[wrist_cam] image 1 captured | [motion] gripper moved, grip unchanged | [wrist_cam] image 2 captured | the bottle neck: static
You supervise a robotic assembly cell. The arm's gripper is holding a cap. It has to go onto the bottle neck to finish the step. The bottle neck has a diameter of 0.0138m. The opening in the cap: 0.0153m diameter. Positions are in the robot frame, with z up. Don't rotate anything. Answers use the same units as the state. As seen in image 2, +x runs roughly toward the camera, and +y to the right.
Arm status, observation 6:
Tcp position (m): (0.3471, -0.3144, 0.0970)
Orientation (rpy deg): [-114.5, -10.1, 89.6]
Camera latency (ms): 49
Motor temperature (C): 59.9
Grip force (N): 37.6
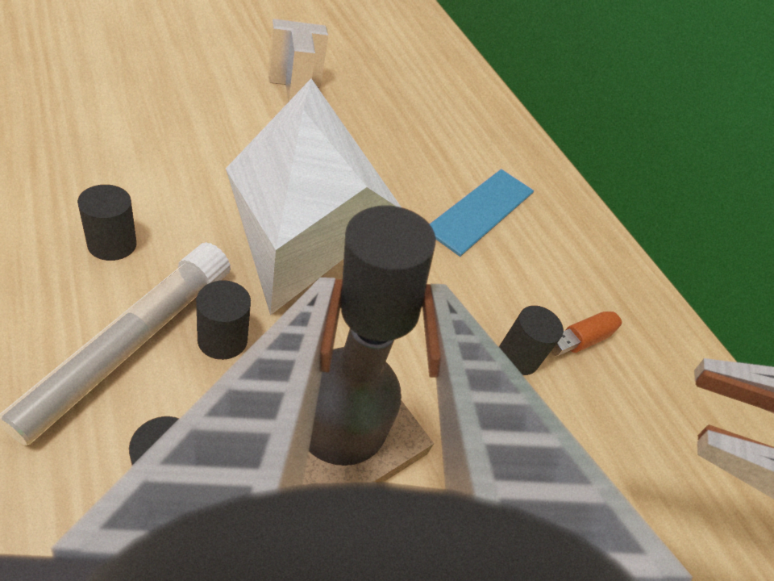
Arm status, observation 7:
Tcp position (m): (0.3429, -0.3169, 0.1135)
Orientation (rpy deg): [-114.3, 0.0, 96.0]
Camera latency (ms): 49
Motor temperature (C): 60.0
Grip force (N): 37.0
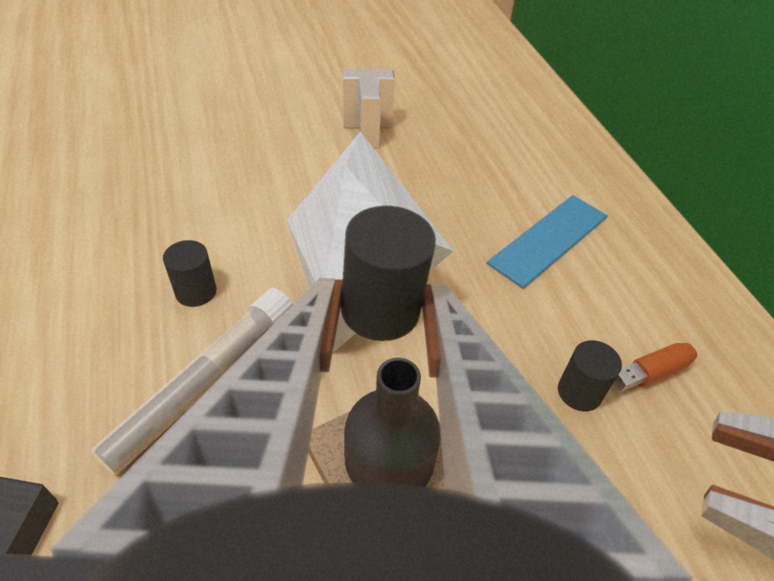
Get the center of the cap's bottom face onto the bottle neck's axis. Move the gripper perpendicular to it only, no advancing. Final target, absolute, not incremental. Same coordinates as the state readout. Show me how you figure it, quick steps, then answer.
Now at (0.3429, -0.3169, 0.1135)
Move by (-0.0097, 0.0061, 0.0000)
x: 0.3429 - 0.0097 = 0.3332
y: -0.3169 + 0.0061 = -0.3108
z: 0.1135 + 0.0000 = 0.1135
So: (0.3332, -0.3108, 0.1135)
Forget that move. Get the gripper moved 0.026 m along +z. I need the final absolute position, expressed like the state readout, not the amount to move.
(0.3429, -0.3169, 0.1395)
